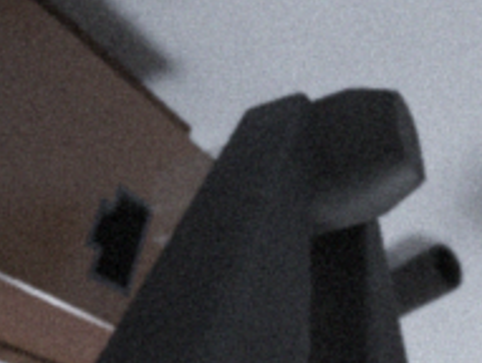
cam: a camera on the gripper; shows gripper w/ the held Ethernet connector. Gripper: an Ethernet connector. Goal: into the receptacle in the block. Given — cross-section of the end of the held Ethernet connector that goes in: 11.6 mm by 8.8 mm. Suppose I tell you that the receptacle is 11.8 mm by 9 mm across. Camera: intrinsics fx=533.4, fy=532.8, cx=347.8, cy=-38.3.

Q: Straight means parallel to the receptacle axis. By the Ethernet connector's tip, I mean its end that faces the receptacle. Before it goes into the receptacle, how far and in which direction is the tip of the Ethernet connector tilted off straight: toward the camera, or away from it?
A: 2° toward the camera
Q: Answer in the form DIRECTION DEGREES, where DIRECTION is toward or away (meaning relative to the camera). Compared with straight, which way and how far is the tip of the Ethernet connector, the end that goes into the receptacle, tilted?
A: toward 2
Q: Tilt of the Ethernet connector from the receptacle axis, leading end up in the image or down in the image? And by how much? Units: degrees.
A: down, 1°
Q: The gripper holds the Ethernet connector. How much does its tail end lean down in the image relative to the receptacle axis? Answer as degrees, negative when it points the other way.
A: -1
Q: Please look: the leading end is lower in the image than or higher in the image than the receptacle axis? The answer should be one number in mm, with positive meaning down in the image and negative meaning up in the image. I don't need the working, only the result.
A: -2.0
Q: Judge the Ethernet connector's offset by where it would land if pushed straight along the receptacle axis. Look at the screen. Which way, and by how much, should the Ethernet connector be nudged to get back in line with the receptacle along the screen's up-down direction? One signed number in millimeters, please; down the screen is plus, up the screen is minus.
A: +2.0 mm
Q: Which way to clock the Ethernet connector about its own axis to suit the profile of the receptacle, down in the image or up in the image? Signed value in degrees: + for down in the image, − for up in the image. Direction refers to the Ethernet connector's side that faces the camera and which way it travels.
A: 0
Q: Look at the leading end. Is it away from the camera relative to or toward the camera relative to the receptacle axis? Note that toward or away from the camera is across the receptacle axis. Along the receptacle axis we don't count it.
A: toward
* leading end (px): [174, 209]
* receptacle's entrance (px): [123, 238]
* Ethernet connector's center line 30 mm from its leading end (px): [362, 149]
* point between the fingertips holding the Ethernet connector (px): [310, 135]
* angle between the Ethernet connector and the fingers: 93°
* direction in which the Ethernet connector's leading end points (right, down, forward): [-0.91, 0.36, 0.21]
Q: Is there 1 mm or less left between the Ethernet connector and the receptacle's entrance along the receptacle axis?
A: no
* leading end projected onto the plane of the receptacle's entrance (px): [116, 225]
